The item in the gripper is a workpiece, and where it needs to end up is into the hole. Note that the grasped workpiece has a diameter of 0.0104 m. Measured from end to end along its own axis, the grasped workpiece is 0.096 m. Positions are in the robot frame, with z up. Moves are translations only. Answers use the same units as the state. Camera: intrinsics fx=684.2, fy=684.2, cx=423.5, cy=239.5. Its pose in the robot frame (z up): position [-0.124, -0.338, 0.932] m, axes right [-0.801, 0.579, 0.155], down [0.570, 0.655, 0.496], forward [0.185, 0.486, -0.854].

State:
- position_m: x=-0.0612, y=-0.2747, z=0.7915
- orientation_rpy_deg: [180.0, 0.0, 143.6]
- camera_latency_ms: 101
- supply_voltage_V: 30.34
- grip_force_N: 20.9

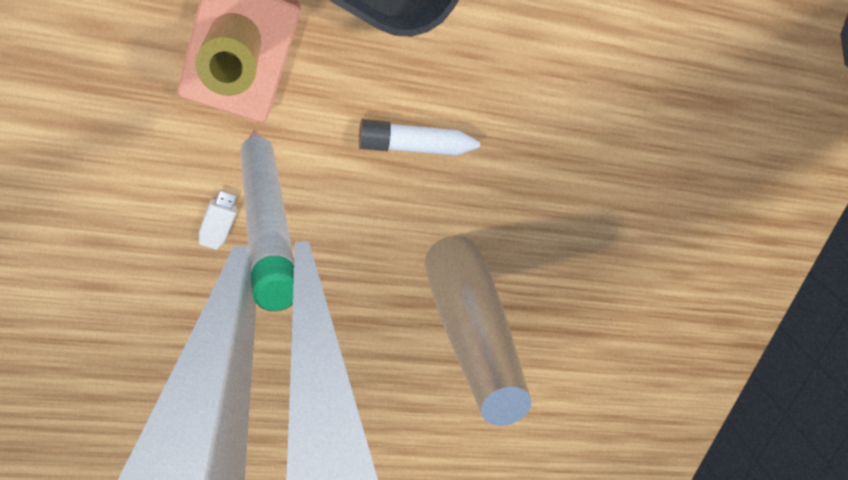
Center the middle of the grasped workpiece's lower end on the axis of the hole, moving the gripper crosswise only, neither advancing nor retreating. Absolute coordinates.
x=-0.0654, y=-0.2941, z=0.7915
